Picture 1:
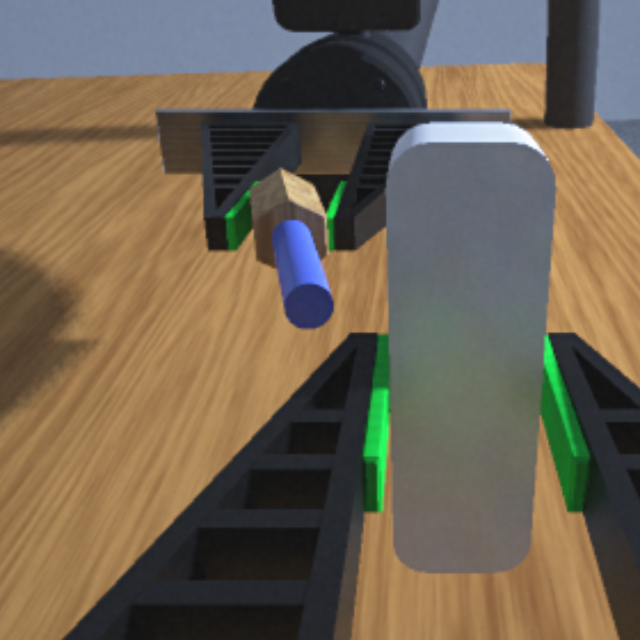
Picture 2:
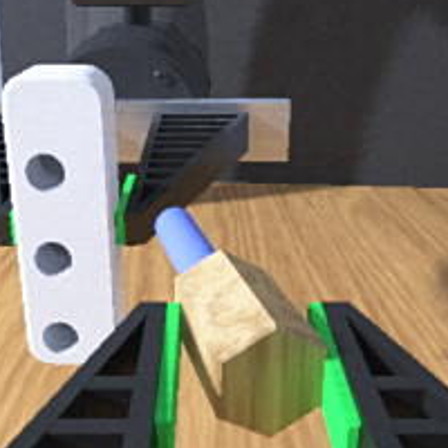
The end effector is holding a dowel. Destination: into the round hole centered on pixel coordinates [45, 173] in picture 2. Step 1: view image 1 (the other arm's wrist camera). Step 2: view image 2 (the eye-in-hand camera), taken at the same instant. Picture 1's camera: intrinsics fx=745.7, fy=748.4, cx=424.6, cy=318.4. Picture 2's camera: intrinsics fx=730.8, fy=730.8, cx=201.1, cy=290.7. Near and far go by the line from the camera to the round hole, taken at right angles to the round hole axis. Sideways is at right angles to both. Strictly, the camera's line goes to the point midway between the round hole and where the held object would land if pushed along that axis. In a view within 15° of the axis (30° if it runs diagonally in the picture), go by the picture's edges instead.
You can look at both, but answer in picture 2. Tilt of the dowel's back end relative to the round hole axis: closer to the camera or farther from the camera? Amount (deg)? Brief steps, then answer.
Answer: Tip at (174, 226)
50 mm back along its center line: (232, 317)
If it were straight, that would be at (162, 321)
The difference has a component of 26.4 px closer to the camera
At about 5.36 px/mm, that's 26.4 / 5.36 = 4.9 mm
Its back end leans asin(4.9 / 50) = 6° that way, so its tip points farther from the camera
So: closer, 6°

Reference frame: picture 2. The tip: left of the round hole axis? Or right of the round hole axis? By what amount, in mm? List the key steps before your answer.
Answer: Tip at (174, 226), round hole at (45, 173)
Gap along the axis ≈ 5.8 mm
Pushed straight in, it lands at (175, 218)
Its miss has a component of 138.0 px right
Scale that way ≈ 4.28 px/mm
Offset = 138.0 / 4.28 = 32.2 mm
So: right, 32.2 mm

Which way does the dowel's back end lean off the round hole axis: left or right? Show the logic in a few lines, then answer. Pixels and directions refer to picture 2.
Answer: Tip at (174, 226)
50 mm back along its center line: (232, 317)
If it were straight, that would be at (162, 321)
The difference has a component of 61.8 px right
At about 5.78 px/mm, that's 61.8 / 5.78 = 10.7 mm
Its back end leans asin(10.7 / 50) = 12° that way, so its tip points left
So: right

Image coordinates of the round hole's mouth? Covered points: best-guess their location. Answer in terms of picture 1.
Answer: (481, 258)

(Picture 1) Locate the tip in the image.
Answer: (309, 306)

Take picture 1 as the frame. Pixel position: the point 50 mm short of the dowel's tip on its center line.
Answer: (288, 227)

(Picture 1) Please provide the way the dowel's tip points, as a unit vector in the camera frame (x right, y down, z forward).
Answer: [0.24, 0.39, -0.89]

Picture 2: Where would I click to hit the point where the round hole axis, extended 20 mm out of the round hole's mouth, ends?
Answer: (25, 197)

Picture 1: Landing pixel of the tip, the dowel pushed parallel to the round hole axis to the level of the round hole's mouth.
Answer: (304, 319)
